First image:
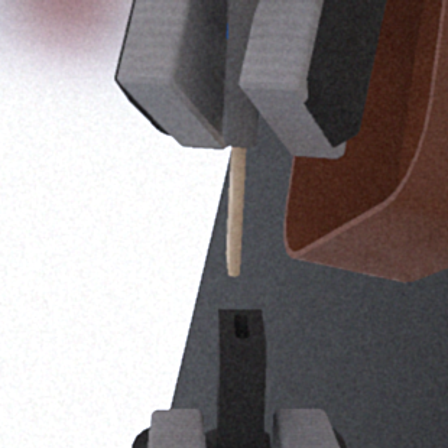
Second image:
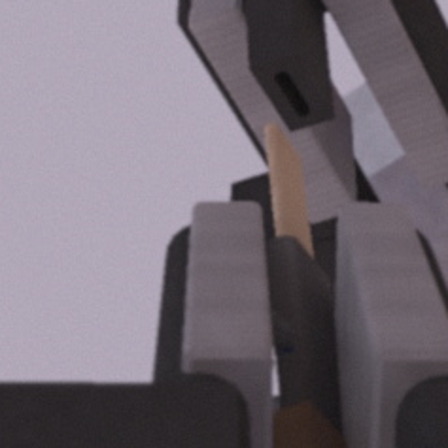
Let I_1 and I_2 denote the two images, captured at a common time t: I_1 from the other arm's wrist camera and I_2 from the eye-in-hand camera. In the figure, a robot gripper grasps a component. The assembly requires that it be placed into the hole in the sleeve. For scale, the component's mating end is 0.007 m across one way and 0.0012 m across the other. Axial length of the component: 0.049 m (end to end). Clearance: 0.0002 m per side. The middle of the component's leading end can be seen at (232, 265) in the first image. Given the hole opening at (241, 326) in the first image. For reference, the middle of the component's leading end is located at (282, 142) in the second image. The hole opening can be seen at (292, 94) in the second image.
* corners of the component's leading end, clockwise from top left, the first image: (226, 254), (236, 254), (239, 276), (228, 276)
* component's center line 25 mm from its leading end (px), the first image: (244, 31)
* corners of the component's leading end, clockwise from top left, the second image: (262, 124), (274, 120), (302, 158), (290, 162)
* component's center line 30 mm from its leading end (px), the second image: (315, 416)
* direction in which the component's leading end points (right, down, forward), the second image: [-0.07, -0.77, 0.63]
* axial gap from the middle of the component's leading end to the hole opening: 6.7 mm
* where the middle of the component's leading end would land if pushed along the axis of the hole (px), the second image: (278, 90)
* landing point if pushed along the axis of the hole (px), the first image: (231, 322)
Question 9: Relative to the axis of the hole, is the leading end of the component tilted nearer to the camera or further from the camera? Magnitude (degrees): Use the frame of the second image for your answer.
nearer, 1°
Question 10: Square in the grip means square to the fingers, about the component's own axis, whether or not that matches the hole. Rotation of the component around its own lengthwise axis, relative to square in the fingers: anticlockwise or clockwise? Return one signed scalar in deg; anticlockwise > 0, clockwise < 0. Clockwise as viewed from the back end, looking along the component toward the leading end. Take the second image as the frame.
26
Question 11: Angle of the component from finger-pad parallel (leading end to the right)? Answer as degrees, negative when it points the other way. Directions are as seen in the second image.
-4
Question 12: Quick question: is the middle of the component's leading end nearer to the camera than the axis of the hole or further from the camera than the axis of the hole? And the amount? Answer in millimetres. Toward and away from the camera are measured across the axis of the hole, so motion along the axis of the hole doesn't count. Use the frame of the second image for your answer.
nearer, 0.7 mm
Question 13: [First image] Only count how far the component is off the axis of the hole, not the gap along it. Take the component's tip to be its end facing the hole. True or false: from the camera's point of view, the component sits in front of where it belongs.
False
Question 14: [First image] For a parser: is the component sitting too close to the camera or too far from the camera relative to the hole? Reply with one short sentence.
It is too far from the camera.
